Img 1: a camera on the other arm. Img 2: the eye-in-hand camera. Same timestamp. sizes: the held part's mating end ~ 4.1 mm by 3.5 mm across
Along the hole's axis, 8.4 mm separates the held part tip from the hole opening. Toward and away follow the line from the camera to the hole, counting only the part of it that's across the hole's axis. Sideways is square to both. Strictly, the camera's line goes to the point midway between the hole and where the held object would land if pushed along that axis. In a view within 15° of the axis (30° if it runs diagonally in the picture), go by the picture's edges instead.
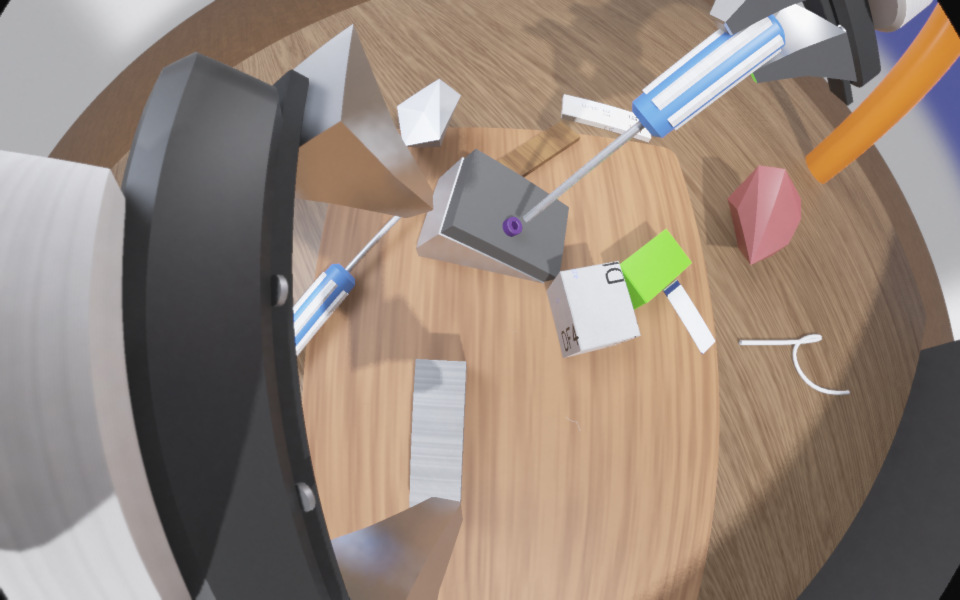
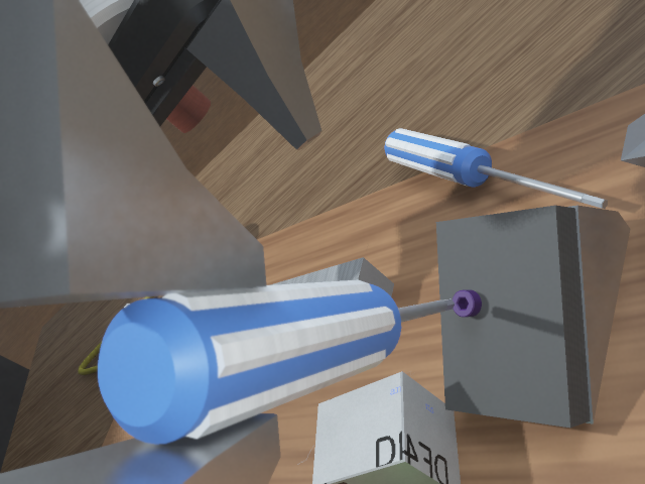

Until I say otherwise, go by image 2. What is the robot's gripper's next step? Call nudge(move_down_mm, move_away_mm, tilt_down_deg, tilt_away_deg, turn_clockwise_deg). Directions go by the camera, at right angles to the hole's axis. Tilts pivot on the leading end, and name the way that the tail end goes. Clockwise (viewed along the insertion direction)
nudge(0.1, 0.6, -3, 22, 2)
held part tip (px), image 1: (525,219)
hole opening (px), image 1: (515,225)
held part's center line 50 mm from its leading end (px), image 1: (599,158)
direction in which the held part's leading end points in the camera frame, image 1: [-0.59, 0.44, 0.68]
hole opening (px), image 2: (462,303)
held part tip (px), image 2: (449,304)
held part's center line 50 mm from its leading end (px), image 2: (402,314)
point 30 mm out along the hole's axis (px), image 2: (408,306)
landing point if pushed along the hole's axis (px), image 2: (463,303)
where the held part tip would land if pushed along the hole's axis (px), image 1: (515,224)
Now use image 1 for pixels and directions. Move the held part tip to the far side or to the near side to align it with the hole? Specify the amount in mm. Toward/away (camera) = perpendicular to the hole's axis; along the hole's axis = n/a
0 mm
